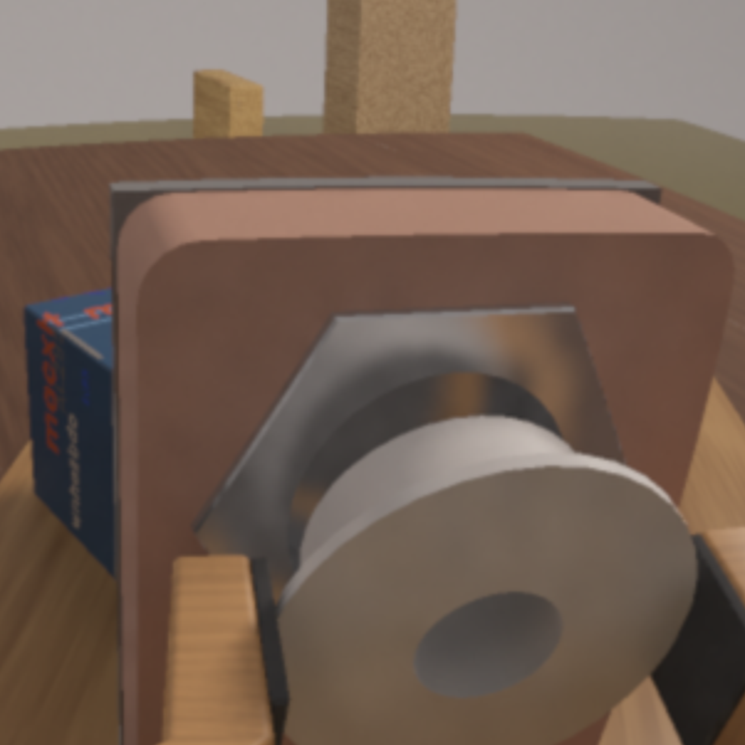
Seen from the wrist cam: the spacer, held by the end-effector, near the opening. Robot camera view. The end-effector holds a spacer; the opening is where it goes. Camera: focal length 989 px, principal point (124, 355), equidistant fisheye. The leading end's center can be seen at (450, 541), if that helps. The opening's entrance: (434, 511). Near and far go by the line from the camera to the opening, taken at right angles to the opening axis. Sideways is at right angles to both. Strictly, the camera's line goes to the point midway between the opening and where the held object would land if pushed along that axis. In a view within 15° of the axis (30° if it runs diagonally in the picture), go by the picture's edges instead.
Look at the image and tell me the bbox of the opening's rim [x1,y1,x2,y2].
[287, 372, 566, 631]

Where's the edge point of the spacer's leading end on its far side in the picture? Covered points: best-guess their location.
(504, 620)

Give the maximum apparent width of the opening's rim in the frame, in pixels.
303 px

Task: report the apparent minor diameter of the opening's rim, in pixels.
230 px

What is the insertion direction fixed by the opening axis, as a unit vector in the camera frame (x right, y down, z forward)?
[-0.11, -0.40, 0.91]

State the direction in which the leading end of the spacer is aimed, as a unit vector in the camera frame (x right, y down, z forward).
[-0.01, -0.52, 0.85]

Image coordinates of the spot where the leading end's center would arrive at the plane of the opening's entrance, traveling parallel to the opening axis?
(428, 510)

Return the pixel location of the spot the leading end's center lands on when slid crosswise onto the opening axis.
(455, 543)

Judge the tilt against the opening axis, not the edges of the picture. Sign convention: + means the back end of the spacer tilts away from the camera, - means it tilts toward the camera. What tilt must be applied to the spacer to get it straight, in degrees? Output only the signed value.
-3

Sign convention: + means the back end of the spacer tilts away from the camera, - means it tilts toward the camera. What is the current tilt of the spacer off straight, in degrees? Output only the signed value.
+3

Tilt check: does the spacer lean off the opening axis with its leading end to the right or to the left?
right

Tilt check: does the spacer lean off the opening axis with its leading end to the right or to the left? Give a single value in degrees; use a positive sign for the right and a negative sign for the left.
9

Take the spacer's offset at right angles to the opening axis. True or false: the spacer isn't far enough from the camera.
True

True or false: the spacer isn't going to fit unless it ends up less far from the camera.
False

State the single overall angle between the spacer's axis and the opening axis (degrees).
10°

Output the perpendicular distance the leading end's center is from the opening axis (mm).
0.8 mm
